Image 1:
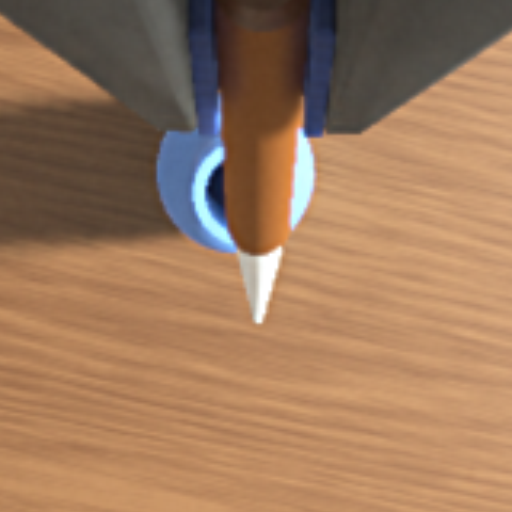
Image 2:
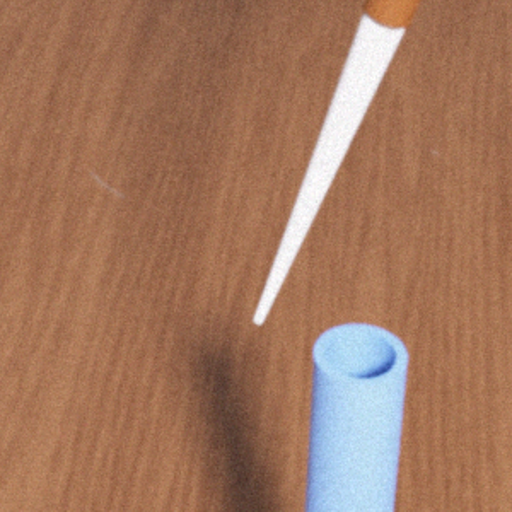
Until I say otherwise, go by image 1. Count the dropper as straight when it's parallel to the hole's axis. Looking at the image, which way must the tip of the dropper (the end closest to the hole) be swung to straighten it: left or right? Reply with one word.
left
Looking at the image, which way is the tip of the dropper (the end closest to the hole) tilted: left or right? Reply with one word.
right
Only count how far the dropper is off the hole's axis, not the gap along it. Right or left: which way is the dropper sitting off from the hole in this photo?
right
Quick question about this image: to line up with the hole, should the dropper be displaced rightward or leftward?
It should be displaced leftward.
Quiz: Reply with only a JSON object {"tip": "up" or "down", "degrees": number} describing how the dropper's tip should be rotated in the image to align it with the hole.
{"tip": "up", "degrees": 18}
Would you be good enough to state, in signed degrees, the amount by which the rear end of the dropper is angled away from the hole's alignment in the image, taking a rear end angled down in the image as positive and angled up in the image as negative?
-18°
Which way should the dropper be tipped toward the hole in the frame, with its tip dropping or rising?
rising
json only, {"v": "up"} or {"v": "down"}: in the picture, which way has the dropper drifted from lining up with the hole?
{"v": "down"}
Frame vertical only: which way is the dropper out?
Toward the bottom
